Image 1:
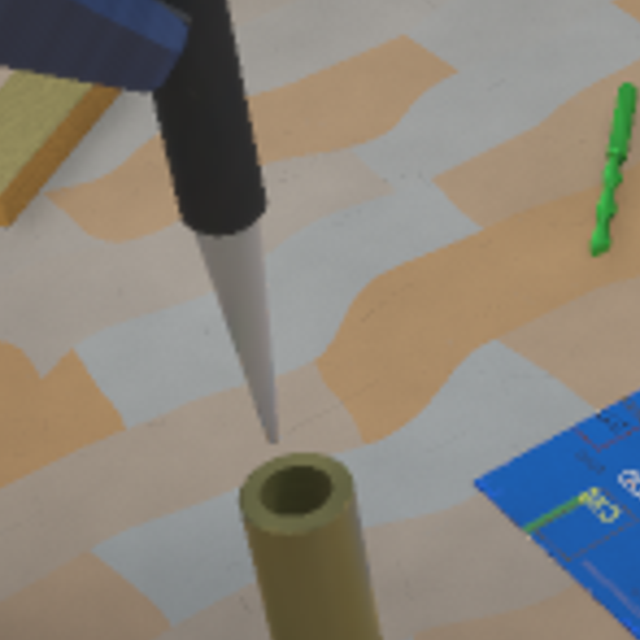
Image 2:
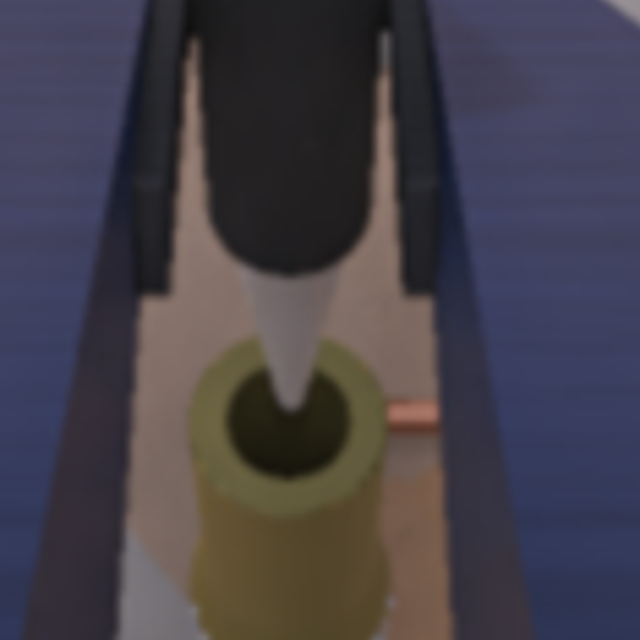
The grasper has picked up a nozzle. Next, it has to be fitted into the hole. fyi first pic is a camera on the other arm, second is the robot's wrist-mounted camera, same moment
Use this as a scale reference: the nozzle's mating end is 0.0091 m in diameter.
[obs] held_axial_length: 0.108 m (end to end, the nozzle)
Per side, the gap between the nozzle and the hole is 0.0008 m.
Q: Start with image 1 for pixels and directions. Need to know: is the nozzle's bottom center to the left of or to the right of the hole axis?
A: left
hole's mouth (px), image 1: [296, 490]
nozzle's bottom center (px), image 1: [273, 439]
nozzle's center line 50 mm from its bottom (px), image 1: [210, 147]
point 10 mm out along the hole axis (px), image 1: [285, 440]
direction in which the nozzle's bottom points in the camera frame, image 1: [0.07, 0.72, 0.69]
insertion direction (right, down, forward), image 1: [0.07, 0.72, 0.69]
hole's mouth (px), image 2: [288, 420]
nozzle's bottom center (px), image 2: [291, 398]
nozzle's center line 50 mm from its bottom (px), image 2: [289, 141]
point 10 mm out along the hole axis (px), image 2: [288, 381]
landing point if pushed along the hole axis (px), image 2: [291, 438]
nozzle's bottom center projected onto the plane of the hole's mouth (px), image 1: [285, 492]
